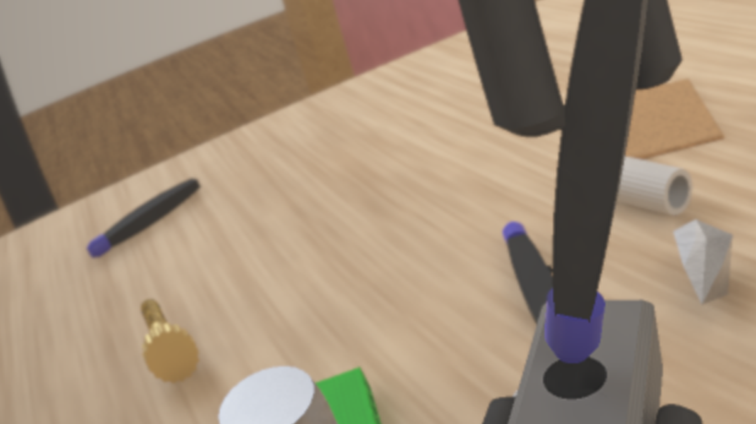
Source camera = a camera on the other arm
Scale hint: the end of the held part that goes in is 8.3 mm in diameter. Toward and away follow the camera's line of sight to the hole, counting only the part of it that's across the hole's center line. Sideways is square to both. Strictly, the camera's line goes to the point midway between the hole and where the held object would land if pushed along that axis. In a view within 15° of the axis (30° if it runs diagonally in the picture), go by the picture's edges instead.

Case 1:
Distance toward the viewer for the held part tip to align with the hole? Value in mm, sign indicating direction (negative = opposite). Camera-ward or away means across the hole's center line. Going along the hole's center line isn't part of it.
2.0
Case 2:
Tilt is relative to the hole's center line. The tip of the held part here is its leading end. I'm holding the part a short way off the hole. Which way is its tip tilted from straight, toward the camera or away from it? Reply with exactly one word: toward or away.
away
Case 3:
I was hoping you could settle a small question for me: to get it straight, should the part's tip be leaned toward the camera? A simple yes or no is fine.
Yes
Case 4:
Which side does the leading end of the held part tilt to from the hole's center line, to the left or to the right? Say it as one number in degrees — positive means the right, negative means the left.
-13
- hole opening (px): [574, 376]
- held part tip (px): [571, 351]
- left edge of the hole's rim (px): [544, 382]
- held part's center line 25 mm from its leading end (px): [585, 218]
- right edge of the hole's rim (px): [605, 370]
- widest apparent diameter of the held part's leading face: 35 px
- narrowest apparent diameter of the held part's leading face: 24 px
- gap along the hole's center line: 3.5 mm
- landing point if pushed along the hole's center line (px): [574, 367]
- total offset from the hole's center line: 2.0 mm
